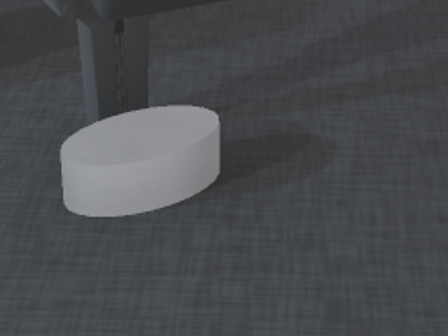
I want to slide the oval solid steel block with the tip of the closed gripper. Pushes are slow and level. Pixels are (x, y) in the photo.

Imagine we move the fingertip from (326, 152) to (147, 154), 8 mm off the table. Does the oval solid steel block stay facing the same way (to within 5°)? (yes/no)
no
